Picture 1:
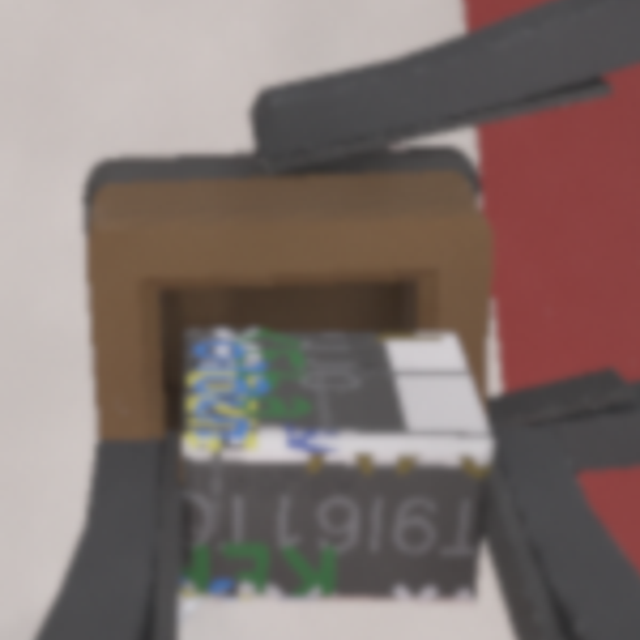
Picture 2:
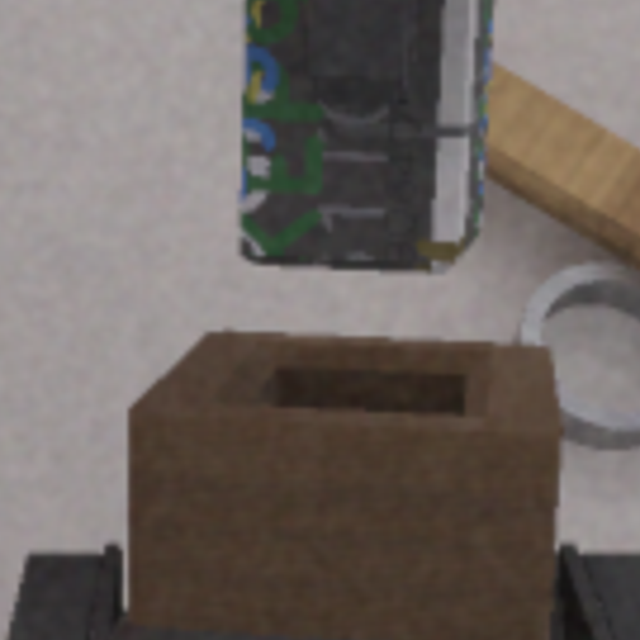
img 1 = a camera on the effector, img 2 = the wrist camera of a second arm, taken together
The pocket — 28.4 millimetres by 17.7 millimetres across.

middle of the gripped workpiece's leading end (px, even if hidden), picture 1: (315, 403)
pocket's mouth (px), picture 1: (289, 365)
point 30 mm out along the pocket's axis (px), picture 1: (304, 492)
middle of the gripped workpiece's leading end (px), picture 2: (368, 252)
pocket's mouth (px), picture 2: (362, 375)
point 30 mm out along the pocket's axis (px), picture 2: (376, 13)
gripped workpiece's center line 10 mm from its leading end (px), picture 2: (373, 130)
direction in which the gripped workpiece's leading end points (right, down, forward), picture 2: [-0.02, 0.97, 0.24]
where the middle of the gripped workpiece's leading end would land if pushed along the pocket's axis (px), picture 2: (363, 379)
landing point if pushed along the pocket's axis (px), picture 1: (310, 362)

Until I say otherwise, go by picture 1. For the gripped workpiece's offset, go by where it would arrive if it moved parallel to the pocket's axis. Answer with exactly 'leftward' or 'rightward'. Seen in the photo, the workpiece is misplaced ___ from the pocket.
rightward

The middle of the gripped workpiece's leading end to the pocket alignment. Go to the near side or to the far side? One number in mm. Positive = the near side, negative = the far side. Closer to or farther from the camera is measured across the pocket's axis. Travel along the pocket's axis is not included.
0

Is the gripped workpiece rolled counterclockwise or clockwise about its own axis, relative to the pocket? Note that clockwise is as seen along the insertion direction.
clockwise

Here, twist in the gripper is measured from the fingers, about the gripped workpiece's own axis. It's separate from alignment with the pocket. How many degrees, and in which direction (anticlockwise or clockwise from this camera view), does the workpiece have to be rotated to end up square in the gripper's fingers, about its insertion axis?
3°, anticlockwise

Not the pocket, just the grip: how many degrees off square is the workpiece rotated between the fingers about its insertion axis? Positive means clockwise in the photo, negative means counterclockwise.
3°
